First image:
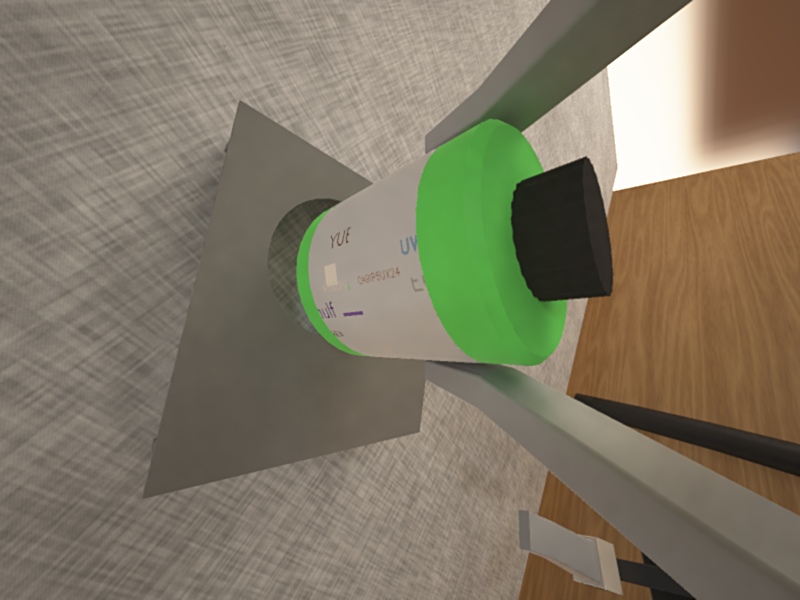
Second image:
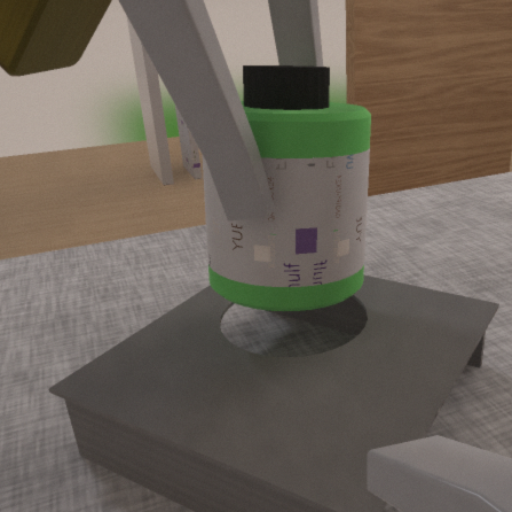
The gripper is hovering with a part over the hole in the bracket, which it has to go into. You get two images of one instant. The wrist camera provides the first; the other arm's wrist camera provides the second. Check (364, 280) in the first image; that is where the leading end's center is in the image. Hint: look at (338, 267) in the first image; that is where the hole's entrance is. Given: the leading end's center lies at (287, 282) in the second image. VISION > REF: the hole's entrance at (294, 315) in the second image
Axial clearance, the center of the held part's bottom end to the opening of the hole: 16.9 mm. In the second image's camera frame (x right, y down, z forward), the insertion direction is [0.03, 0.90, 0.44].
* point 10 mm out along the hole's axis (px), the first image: (352, 266)
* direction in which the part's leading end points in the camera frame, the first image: [-0.73, 0.11, 0.67]
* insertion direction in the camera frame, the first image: [-0.72, 0.01, 0.69]
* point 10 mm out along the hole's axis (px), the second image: (292, 292)
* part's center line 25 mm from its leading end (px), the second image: (286, 213)
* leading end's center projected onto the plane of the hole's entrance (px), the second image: (289, 322)
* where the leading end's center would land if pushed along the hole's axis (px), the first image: (338, 281)
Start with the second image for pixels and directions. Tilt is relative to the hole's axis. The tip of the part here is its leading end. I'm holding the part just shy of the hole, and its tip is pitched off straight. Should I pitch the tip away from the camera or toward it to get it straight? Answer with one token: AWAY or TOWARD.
AWAY
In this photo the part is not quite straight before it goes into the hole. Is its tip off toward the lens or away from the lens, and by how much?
Toward the lens, 5°
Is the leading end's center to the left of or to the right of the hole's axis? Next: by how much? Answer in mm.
left, 1.8 mm
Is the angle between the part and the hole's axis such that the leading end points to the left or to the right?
left
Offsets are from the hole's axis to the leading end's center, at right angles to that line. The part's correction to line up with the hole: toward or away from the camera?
Away
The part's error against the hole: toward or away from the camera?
Toward
